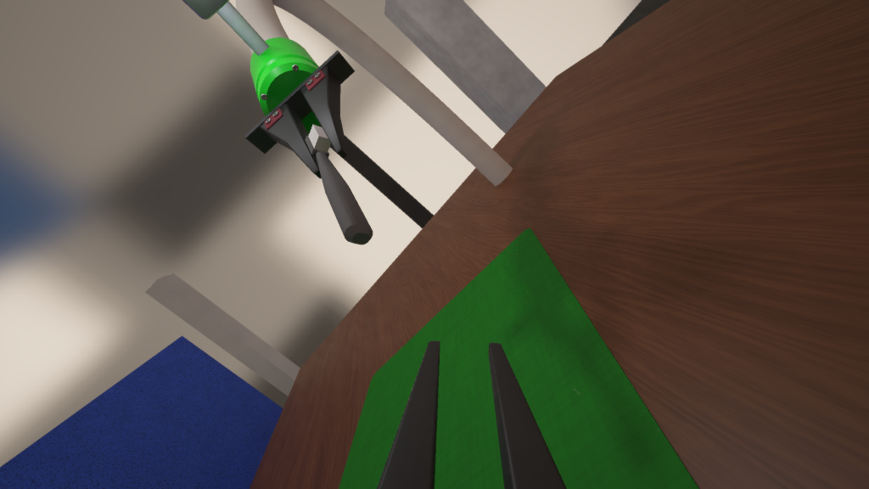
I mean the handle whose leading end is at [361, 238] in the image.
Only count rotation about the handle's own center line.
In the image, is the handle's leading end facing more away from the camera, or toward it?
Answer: Toward
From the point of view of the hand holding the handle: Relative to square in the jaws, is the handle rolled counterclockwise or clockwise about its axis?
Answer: Clockwise
